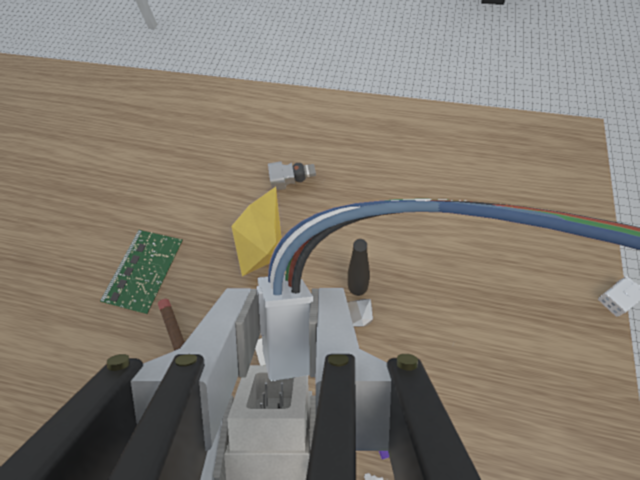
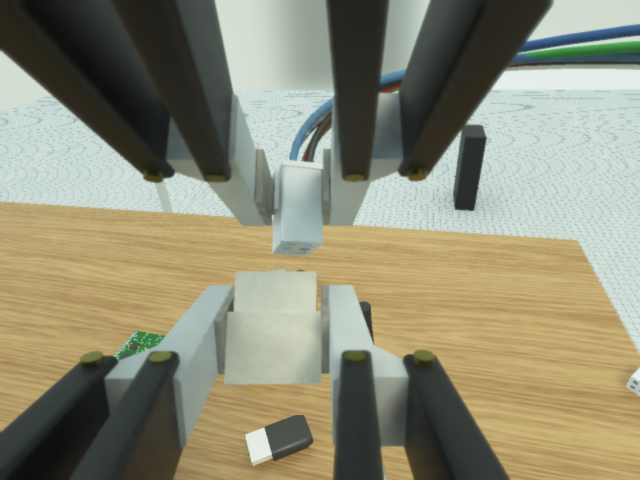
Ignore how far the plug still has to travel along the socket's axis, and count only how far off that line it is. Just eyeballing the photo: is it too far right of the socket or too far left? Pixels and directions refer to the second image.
It's too far right.

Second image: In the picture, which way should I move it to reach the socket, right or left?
left
